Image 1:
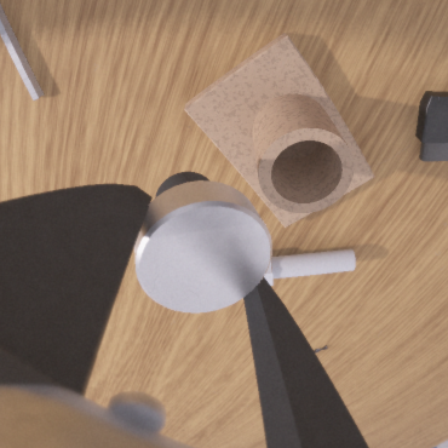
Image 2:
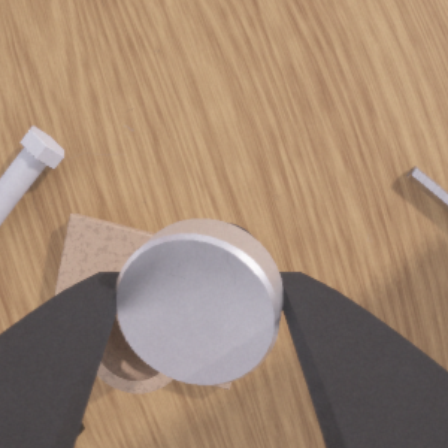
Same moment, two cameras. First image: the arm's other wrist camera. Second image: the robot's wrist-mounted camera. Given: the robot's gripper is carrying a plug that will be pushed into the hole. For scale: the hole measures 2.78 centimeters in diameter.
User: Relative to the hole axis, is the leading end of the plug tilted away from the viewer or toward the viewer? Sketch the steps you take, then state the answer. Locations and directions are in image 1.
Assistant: If it were straight, the plug would be seen about 35° from end-on
It's seen about 29° from end-on
Its rear end leans 35 - 29 = 6° toward the viewer, so its leading end points away from the viewer
Final answer: away
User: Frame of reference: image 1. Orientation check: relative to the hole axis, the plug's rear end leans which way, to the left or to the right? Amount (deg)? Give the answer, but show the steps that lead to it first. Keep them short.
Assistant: Leading end at [186, 200]
30 mm back along its center line: [201, 249]
If it were straight, that would be at [175, 259]
The difference has a component of 27.0 px to the right
At about 3.45 px/mm, that's 27.0 / 3.45 = 7.8 mm
Its rear end leans asin(7.8 / 30) = 15° that way, so its leading end points to the left
Final answer: right, 15°
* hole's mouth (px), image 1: [307, 173]
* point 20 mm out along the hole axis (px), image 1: [317, 204]
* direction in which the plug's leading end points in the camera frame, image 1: [-0.18, -0.50, 0.85]
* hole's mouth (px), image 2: [132, 343]
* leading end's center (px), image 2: [224, 258]
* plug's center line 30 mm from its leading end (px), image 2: [200, 303]
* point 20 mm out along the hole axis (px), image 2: [114, 362]
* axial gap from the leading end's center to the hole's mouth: 12.5 mm
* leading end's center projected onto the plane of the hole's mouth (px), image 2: [227, 254]
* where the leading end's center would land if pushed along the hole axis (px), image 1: [189, 181]
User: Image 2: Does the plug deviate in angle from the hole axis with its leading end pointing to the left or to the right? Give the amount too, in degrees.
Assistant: right, 7°
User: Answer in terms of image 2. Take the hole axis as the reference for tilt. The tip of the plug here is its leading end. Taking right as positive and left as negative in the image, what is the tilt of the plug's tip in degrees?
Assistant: 7°
